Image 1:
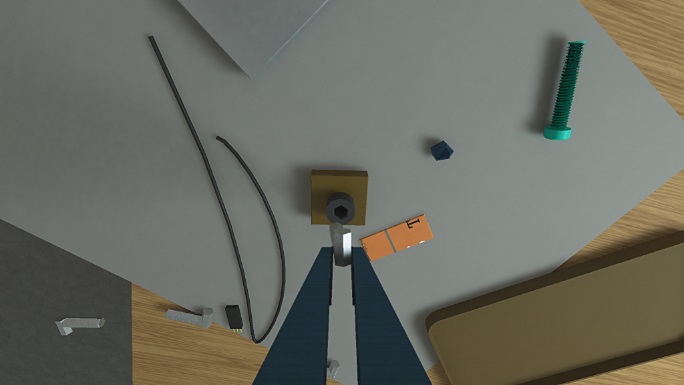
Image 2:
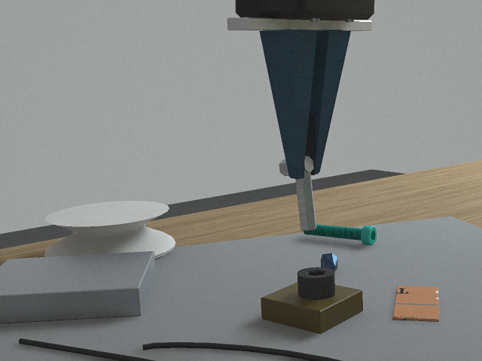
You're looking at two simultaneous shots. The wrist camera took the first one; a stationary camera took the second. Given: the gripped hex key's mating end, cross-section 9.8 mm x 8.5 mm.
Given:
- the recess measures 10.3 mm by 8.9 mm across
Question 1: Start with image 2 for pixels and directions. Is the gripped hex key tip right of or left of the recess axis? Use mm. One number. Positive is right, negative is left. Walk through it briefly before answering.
Tip at [308, 230], recess at [315, 272]
Gap along the axis ≈ 25.3 mm
Pushed straight in, it lands at [310, 273]
Its miss has a component of 5.4 px left
Scale that way ≈ 1.76 px/mm
Offset = 5.4 / 1.76 = 3.1 mm
So: -3.1
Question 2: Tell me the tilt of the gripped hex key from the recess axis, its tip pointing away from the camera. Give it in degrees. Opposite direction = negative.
-11
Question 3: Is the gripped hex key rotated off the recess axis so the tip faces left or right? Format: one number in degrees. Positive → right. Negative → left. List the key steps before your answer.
Tip at [308, 230]
20 mm back along its center line: [305, 195]
If it were straight, that would be at [307, 195]
The difference has a component of 2.4 px left
At about 1.78 px/mm, that's 2.4 / 1.78 = 1.3 mm
Its back end leans asin(1.3 / 20) = 4° that way, so its tip points right
So: 4
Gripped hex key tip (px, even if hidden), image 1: [335, 228]
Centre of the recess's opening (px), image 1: [340, 212]
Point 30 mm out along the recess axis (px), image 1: [340, 234]
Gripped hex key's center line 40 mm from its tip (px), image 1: [343, 256]
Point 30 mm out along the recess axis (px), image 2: [313, 221]
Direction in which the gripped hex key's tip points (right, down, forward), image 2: [0.10, 0.99, -0.03]
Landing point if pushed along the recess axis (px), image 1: [336, 210]
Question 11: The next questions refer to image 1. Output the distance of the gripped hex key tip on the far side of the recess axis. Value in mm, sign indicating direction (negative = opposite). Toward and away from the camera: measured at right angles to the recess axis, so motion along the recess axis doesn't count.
-1.7
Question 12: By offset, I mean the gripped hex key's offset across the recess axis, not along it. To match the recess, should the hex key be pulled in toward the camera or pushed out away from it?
Pushed out
